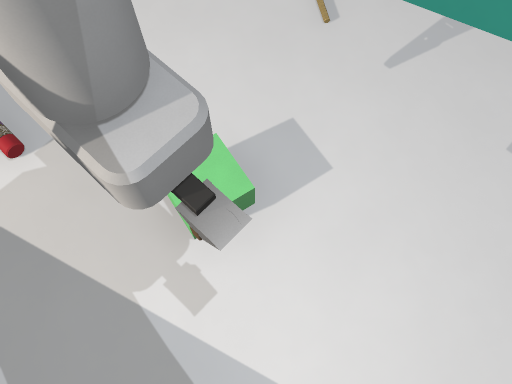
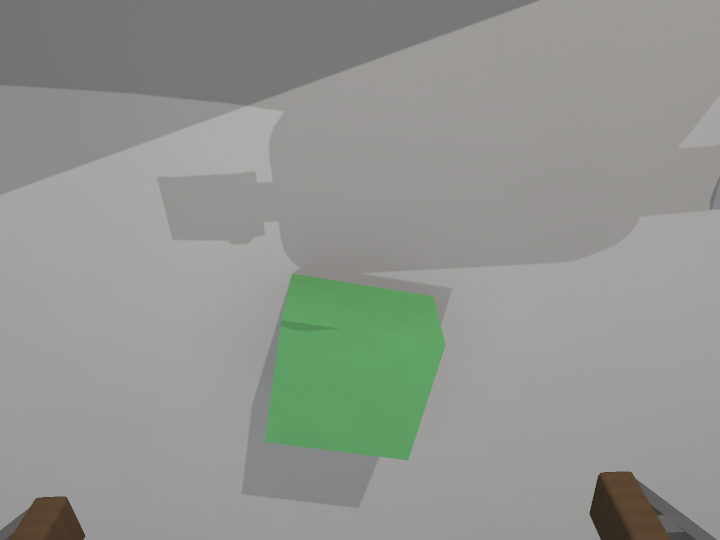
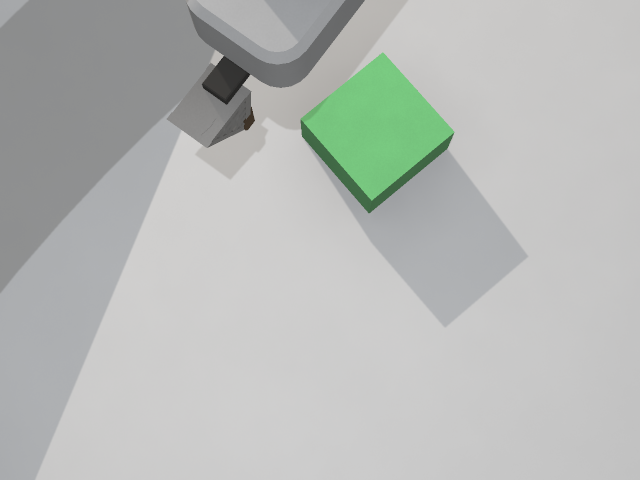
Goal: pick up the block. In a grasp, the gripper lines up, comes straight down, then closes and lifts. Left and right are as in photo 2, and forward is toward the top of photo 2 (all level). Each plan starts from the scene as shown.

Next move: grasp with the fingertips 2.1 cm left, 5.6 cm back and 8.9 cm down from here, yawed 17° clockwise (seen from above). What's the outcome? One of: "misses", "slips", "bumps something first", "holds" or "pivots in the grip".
holds

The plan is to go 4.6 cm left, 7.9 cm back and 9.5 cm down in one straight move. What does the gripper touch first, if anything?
The block
